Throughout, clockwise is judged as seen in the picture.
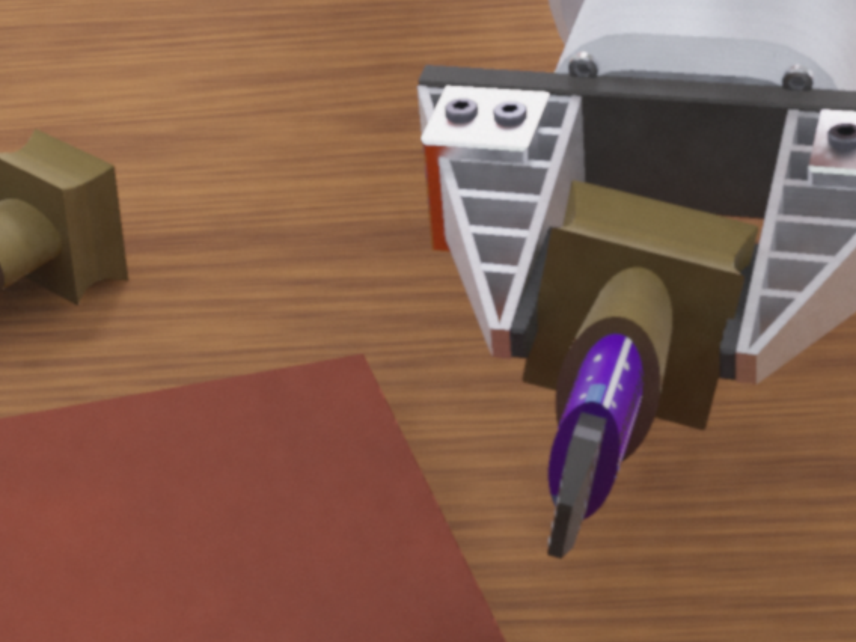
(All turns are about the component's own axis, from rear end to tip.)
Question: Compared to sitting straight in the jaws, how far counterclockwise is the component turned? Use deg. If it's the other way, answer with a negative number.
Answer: -11.2

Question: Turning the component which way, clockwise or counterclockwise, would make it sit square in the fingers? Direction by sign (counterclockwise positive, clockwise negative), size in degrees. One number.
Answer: 11.2
